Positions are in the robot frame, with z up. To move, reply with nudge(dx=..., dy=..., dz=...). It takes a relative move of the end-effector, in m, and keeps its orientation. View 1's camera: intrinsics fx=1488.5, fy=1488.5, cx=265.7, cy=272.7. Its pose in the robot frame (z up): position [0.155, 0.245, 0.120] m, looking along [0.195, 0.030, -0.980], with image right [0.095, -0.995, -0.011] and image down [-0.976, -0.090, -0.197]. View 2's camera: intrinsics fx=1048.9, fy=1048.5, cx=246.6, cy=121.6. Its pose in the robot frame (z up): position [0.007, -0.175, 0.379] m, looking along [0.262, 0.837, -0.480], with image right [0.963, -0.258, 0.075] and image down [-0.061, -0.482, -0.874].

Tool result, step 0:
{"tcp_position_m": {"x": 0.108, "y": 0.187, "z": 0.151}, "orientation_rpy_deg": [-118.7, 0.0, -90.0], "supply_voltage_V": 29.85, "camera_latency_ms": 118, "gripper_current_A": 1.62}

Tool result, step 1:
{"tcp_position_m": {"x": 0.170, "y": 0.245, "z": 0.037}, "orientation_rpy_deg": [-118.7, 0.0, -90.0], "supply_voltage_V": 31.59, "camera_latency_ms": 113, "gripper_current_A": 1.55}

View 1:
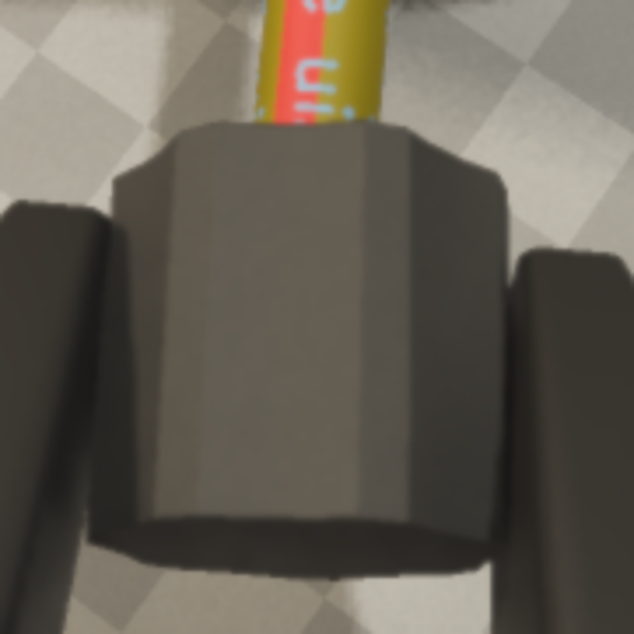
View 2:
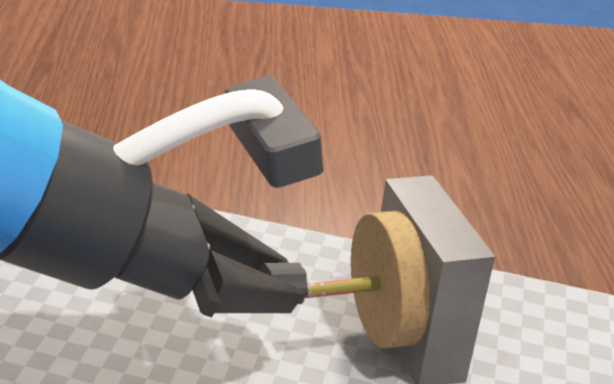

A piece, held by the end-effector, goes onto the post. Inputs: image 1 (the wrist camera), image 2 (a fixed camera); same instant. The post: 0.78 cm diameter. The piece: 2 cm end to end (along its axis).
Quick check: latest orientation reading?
[-118.7, 0.0, -90.0]
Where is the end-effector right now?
{"x": 0.170, "y": 0.245, "z": 0.037}
